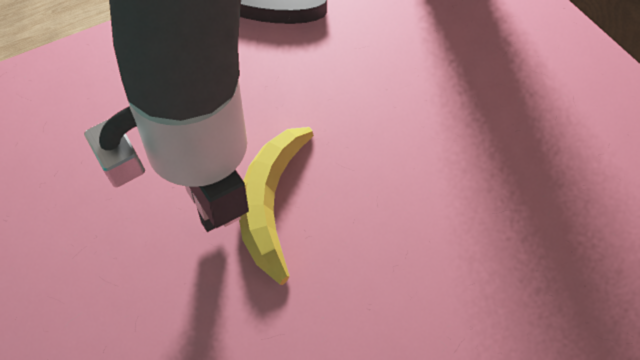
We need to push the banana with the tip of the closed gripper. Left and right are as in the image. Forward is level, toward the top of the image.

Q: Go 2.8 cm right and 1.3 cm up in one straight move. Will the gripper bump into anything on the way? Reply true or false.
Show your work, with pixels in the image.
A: Path of the gripper's tip: [215, 221] to [247, 213]
Height above the table: 1.2 cm to 2.5 cm
After 1.2 cm, a finger hits the banana at [241, 217].
Answer: true
